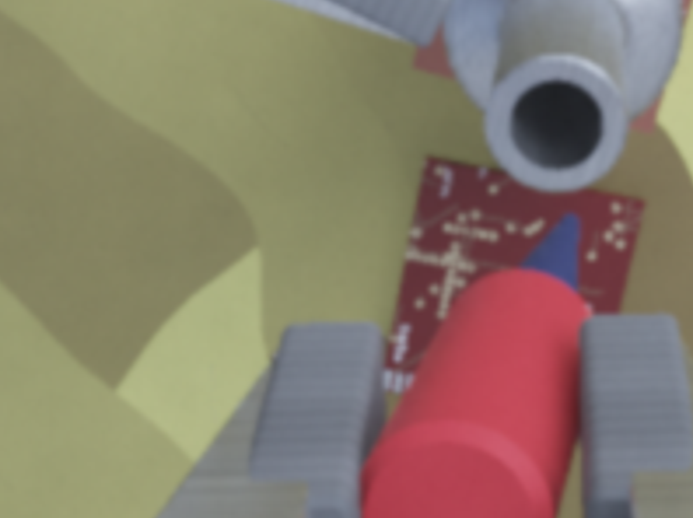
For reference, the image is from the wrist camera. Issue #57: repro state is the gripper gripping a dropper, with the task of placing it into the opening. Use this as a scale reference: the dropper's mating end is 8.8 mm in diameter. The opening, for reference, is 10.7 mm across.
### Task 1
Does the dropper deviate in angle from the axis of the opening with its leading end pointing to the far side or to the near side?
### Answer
far side

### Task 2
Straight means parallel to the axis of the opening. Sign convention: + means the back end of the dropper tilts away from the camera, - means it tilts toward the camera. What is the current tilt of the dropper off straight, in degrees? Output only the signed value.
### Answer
-5.0

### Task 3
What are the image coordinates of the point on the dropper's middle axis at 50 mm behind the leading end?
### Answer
[505, 384]

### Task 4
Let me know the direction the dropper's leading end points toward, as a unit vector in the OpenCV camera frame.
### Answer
[0.09, -0.19, 0.98]

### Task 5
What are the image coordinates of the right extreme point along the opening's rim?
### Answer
[604, 127]

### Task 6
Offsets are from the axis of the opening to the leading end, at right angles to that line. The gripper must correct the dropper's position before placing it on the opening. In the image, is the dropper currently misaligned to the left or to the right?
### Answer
To the right

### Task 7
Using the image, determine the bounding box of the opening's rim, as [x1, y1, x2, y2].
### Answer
[509, 79, 603, 170]

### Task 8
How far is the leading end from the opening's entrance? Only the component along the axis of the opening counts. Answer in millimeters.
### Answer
21.7 mm

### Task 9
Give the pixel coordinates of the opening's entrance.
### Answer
[556, 125]

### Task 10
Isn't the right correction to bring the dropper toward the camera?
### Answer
Yes

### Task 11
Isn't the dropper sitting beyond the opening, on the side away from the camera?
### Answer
Yes

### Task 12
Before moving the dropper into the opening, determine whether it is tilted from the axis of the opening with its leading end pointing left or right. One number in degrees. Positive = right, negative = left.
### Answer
5.2

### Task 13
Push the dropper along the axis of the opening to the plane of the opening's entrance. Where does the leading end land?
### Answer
[572, 157]

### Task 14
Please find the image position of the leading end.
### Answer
[570, 221]

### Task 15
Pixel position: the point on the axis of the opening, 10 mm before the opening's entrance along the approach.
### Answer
[554, 152]
